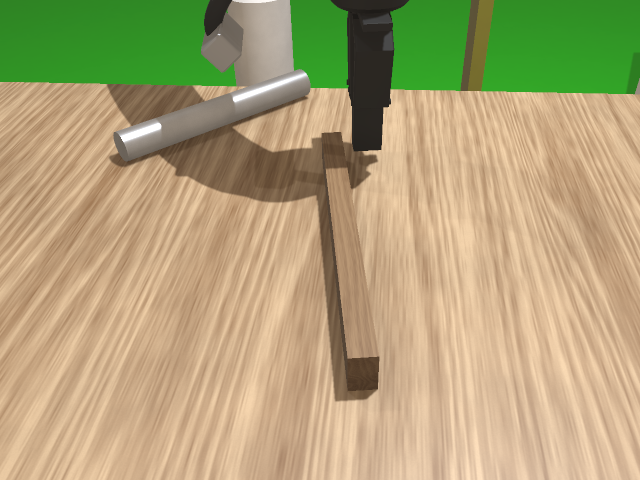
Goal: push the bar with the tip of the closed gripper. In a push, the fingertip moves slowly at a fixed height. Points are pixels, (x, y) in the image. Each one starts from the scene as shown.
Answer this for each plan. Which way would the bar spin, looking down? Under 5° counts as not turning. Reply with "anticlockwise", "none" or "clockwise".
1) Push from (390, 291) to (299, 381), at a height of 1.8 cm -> clockwise
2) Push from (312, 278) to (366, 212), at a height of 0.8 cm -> none
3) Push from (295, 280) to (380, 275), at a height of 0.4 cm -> anticlockwise
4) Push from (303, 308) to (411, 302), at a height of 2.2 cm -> anticlockwise
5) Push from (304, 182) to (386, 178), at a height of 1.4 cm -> clockwise
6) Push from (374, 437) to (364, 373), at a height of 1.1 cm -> none
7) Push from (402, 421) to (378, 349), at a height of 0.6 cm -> none
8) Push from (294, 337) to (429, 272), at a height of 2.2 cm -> anticlockwise
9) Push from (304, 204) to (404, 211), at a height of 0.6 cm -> clockwise
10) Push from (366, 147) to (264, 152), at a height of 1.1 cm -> anticlockwise
